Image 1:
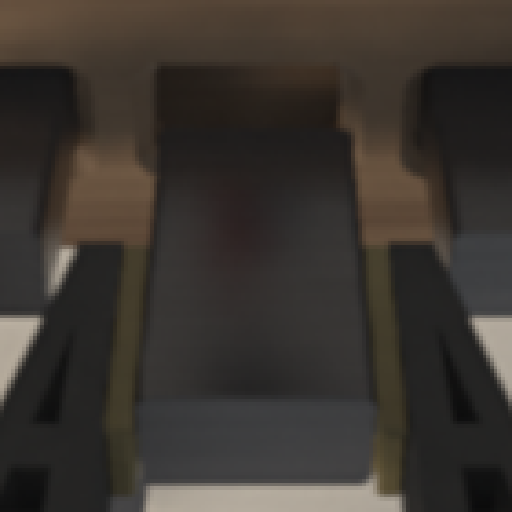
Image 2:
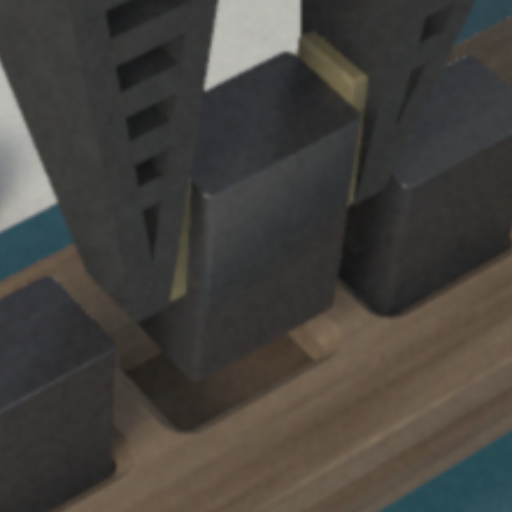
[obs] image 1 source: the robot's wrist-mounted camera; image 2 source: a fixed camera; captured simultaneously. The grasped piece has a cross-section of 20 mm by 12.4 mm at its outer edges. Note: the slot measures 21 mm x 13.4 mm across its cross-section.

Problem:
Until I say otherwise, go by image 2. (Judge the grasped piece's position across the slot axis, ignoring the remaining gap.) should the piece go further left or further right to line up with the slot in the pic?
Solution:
further left
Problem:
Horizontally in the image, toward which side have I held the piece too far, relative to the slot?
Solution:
The right.
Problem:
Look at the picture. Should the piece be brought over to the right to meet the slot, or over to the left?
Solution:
left
